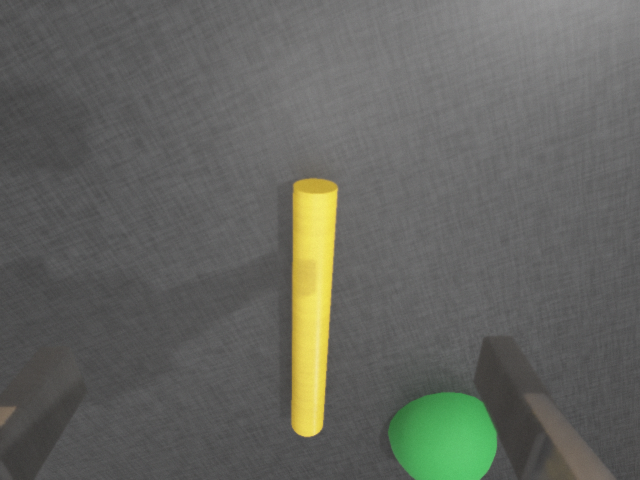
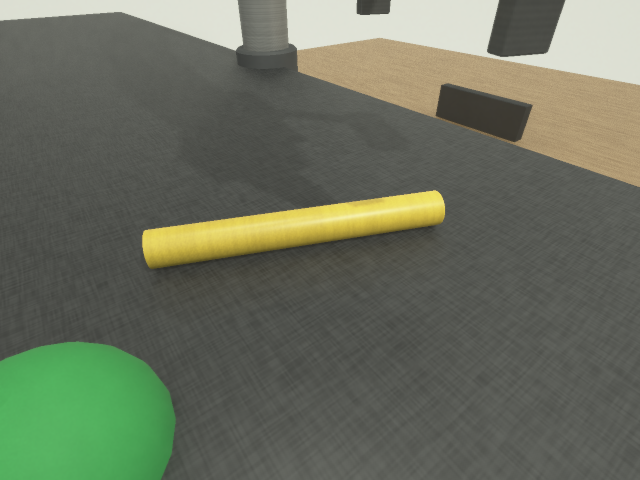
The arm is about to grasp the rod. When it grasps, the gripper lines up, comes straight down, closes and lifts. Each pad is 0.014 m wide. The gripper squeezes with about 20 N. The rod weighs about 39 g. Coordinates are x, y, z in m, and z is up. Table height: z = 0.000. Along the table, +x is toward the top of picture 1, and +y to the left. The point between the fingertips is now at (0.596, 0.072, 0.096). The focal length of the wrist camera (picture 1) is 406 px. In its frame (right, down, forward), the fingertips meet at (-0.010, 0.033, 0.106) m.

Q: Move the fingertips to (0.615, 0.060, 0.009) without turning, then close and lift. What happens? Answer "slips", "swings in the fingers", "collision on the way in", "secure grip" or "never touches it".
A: secure grip
